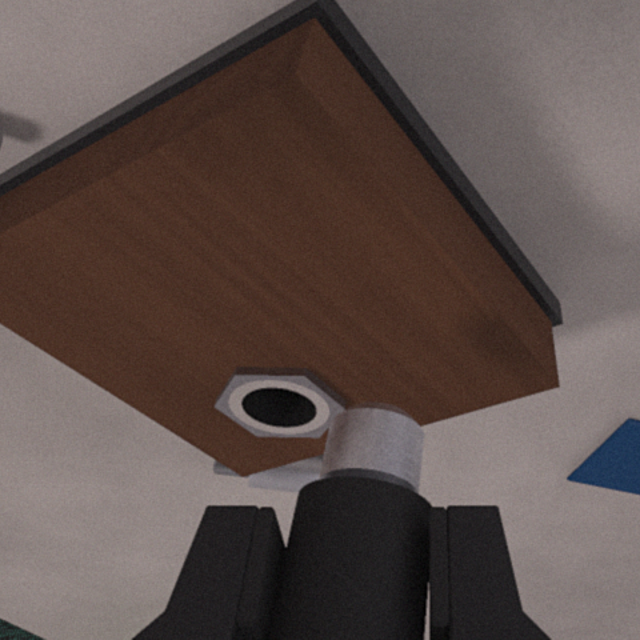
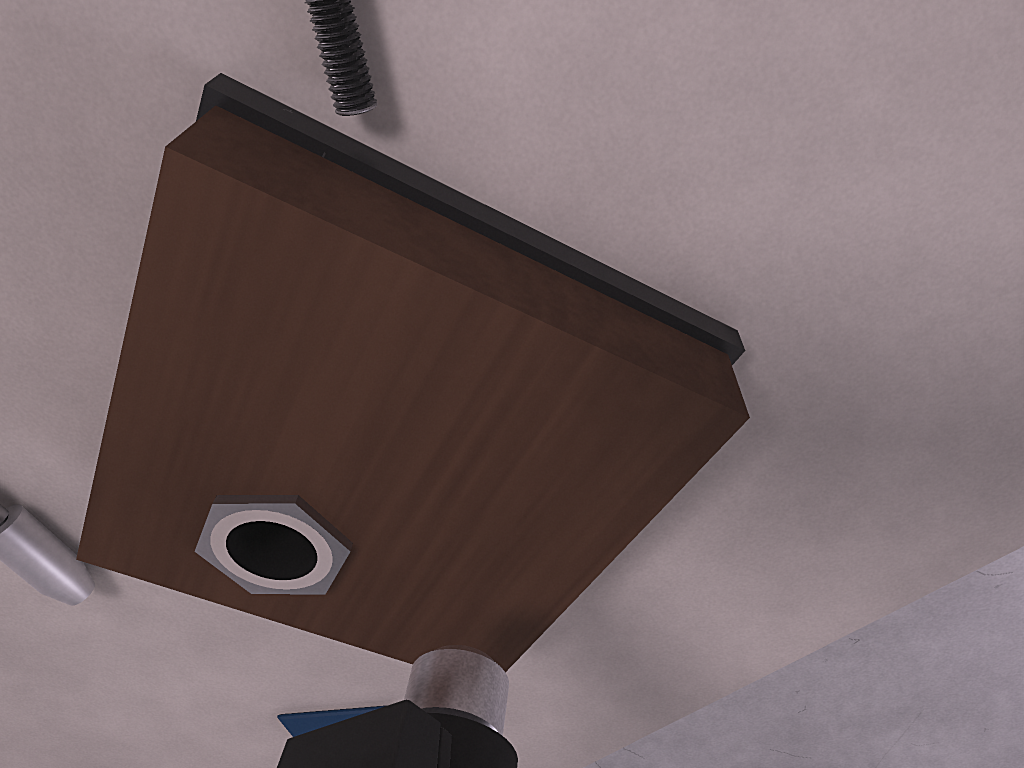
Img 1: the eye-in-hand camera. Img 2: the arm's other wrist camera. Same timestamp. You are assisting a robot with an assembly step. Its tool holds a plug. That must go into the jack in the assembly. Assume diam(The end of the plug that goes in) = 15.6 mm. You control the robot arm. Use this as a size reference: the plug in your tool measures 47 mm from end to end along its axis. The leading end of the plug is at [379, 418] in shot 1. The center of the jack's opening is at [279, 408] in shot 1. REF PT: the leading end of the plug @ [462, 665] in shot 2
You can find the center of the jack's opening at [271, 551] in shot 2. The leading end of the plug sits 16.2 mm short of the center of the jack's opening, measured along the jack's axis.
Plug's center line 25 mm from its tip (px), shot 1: [353, 588]
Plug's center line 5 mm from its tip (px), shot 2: [457, 694]
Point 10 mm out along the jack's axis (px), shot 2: [253, 600]
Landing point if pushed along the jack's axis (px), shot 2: [471, 581]
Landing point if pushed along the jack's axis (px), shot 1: [386, 336]
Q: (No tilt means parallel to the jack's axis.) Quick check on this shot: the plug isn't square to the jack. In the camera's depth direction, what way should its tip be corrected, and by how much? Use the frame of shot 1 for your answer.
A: Away from the camera, 3°
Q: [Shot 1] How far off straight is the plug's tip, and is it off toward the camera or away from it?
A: 3°, toward the camera
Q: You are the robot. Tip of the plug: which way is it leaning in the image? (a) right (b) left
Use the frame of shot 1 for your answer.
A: a
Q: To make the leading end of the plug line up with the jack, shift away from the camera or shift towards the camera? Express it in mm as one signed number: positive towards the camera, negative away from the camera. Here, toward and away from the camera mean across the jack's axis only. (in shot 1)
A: -29.9
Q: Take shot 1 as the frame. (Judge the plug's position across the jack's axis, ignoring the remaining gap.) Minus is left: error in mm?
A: 18.5 mm
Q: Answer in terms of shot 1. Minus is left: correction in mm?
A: -18.5 mm
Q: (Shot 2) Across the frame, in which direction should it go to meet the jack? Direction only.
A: left
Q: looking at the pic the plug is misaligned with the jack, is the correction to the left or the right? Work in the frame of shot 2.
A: to the left
